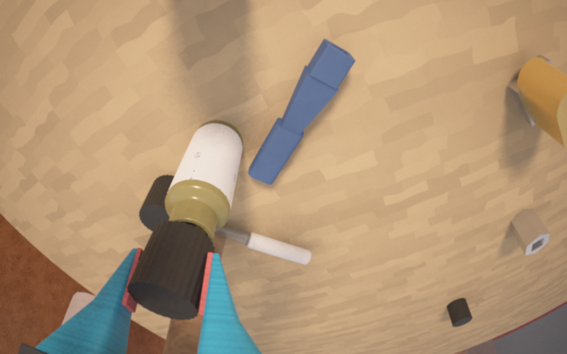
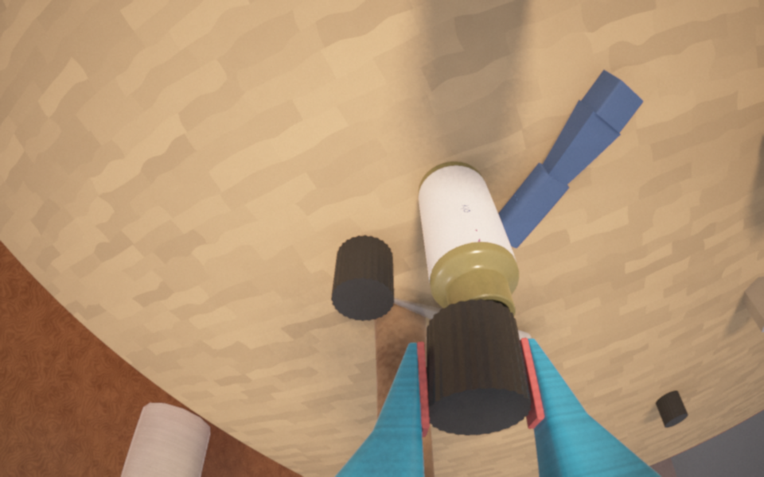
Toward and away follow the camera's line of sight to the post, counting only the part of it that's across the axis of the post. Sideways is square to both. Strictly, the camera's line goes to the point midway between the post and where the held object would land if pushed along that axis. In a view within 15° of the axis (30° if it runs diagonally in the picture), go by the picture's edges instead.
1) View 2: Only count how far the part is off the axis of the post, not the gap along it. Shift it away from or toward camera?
Toward

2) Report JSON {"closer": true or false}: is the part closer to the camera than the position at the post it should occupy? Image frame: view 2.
{"closer": false}

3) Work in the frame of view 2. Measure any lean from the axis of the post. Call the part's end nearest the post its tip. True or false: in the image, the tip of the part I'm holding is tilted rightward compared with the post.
True

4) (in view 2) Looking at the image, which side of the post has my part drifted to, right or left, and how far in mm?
Left, 4.1 mm

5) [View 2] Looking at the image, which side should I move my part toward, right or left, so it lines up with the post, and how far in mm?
Right, 4.1 mm
